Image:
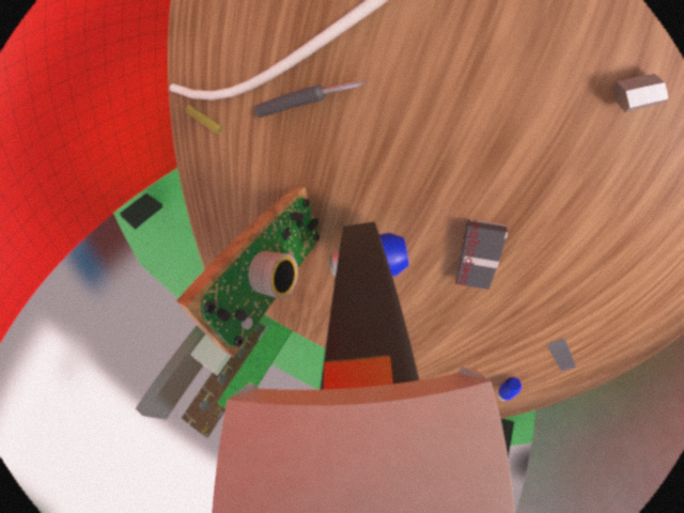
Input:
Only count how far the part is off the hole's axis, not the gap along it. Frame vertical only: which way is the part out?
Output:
Toward the top
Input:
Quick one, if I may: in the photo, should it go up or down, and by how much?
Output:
Down, 10.9 mm
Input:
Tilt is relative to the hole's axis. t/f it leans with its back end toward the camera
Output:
false
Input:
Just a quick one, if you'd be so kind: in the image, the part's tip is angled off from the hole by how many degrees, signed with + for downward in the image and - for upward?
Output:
+19°
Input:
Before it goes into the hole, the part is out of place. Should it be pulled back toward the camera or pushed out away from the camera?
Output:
Pulled back
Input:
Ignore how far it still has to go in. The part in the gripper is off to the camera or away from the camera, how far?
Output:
Away from the camera, 16.1 mm.
